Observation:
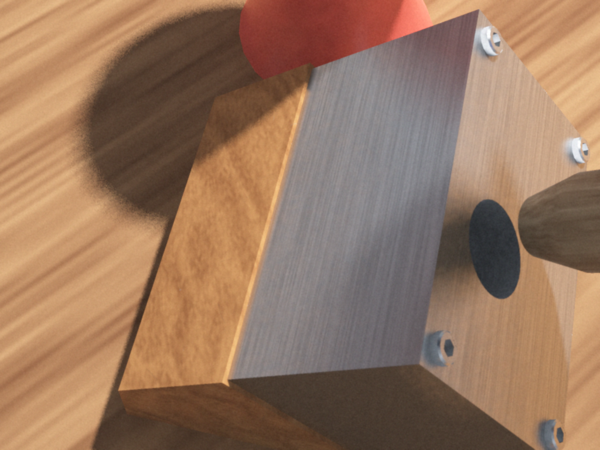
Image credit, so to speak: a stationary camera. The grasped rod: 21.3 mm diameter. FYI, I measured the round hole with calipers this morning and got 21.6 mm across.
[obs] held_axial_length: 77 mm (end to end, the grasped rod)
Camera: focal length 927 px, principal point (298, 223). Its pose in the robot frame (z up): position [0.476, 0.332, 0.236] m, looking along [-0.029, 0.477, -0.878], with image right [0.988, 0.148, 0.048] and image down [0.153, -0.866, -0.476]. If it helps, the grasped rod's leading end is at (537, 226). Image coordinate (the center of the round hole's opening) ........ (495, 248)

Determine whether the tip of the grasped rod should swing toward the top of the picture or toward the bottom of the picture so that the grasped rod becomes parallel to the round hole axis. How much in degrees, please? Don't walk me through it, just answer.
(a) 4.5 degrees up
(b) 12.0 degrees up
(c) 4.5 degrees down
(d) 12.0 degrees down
c

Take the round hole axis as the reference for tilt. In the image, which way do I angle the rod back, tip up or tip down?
Tip down

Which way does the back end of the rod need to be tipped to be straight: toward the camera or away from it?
The back end needs to be tipped away from the camera.

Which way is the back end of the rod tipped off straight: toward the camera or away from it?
The back end is tipped toward the camera.

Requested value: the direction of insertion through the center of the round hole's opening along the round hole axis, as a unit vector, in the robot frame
[-0.73, 0.05, -0.68]

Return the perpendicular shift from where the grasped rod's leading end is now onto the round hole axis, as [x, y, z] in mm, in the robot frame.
[-5.9, -8.7, 5.7]

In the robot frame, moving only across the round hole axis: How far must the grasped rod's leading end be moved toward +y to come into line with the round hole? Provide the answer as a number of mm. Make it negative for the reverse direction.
-8.7

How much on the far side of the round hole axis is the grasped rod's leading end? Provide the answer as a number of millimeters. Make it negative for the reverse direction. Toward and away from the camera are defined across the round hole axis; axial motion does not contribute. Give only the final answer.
+11.5

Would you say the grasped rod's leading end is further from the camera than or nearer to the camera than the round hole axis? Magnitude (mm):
further, 11.5 mm

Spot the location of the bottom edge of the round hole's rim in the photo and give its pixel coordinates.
(504, 298)

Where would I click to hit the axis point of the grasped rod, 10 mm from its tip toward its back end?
(576, 223)

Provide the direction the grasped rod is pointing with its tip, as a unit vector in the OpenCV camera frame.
[-0.63, 0.07, 0.77]

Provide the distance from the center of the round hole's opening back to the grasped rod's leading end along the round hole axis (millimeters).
4.8 mm

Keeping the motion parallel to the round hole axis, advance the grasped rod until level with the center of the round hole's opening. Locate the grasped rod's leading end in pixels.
(517, 229)

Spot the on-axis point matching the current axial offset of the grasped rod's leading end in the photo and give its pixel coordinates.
(515, 245)
